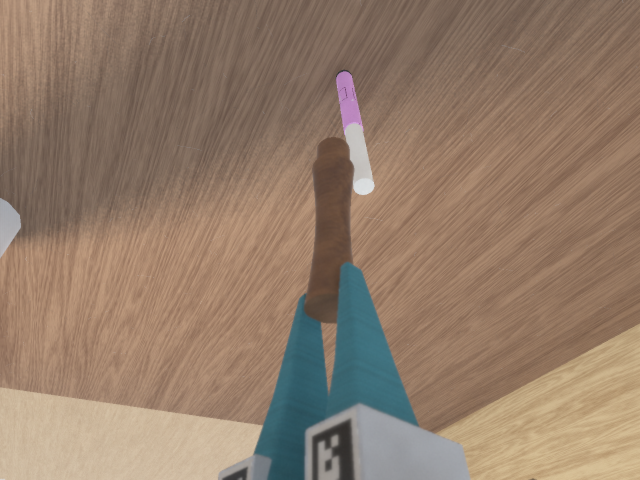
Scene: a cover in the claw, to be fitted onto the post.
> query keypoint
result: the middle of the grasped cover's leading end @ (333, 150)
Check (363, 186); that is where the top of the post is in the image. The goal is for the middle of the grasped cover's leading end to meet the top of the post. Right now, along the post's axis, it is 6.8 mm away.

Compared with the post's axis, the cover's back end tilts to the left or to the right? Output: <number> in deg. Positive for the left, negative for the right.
+4.3
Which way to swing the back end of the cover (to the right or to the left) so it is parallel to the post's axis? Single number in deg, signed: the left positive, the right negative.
-4.3
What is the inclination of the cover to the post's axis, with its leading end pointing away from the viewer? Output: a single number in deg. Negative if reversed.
-2.9
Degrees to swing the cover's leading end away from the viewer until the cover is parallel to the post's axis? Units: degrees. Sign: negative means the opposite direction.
+2.9
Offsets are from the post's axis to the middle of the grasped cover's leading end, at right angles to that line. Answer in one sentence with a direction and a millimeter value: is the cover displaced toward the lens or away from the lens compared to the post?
It is displaced 30.2 mm toward the lens.
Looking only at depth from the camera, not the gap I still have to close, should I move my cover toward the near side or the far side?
Toward the far side.
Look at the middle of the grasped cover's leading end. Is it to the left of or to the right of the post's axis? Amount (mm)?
left, 12.6 mm
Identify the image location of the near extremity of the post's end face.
(362, 178)
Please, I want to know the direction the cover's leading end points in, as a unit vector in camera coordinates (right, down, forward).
[0.02, -0.76, 0.65]
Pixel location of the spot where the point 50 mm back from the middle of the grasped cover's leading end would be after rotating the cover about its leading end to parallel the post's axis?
(341, 221)
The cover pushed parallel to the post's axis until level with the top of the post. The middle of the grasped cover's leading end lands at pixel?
(332, 142)
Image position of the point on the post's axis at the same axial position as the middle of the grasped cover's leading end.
(365, 194)
